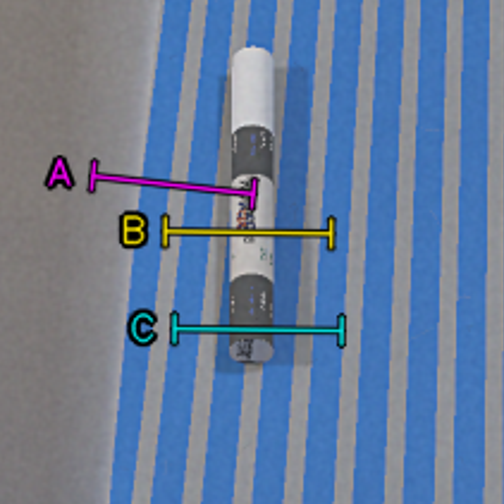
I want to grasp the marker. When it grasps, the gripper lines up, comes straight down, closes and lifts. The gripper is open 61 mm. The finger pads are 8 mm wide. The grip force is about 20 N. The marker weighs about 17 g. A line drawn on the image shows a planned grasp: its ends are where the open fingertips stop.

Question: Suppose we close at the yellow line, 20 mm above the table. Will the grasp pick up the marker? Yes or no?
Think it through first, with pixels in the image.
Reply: Open fingertips: (165, 231) and (331, 233)
Way in: clear.
Between the pads: nothing. They close 4 mm short of it.
Answer: No
